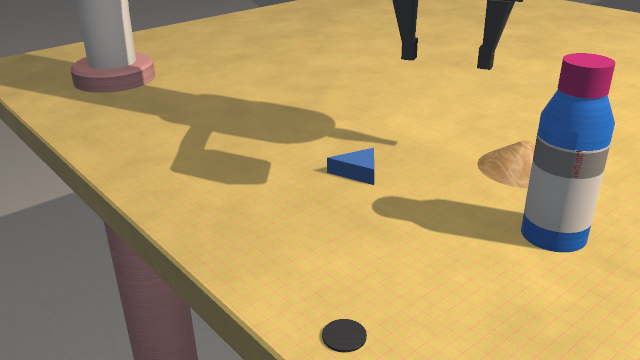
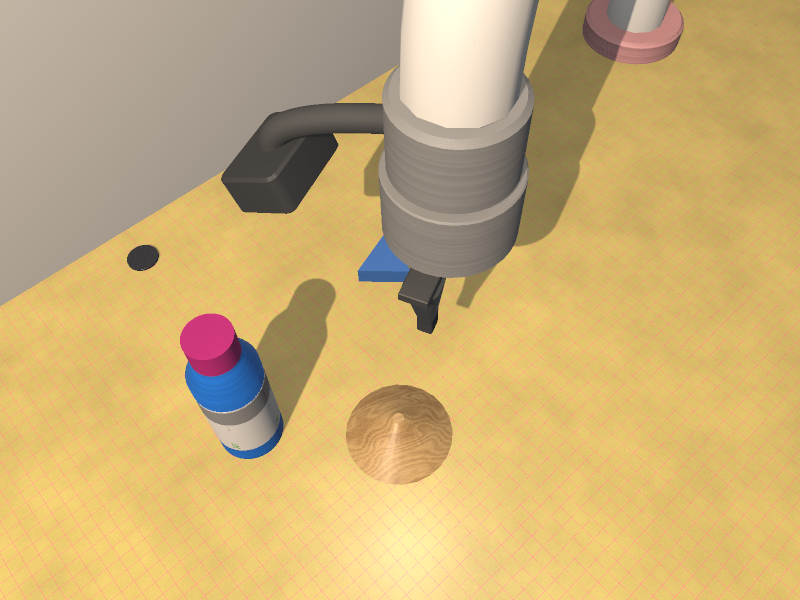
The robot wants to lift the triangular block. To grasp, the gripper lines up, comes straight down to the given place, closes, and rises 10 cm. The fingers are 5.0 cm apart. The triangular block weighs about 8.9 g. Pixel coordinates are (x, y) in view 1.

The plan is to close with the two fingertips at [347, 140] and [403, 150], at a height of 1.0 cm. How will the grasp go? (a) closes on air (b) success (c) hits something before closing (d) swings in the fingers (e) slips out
a
